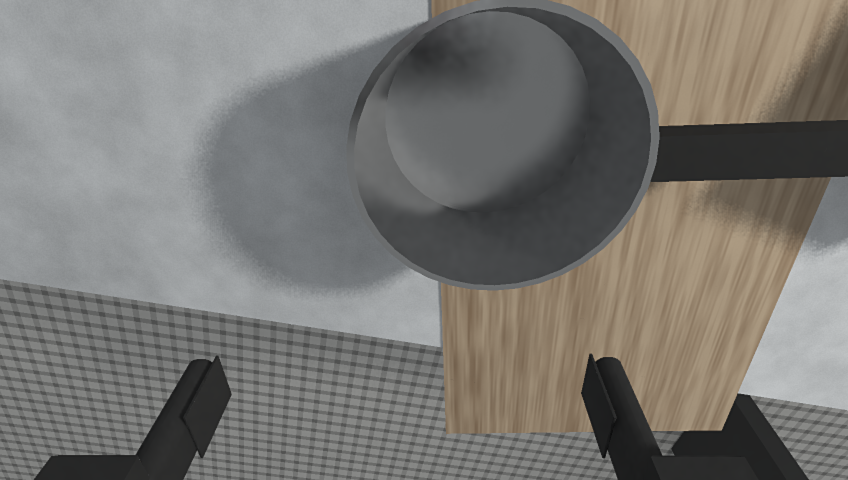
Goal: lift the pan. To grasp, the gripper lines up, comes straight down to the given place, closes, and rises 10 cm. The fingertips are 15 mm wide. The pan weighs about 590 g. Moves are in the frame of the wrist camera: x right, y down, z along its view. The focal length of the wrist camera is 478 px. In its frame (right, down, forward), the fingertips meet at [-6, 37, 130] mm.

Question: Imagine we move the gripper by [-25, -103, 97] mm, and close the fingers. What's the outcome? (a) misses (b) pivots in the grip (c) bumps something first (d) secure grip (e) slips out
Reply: b
